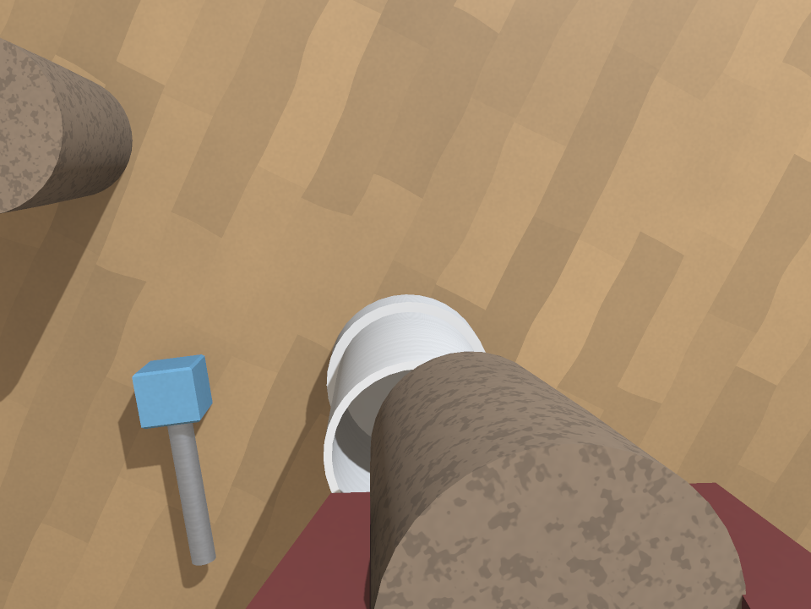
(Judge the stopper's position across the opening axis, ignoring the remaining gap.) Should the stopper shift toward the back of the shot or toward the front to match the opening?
Toward the back
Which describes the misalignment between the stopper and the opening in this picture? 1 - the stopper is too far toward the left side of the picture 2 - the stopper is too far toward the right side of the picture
2
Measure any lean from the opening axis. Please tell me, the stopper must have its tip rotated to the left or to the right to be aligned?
To the right.
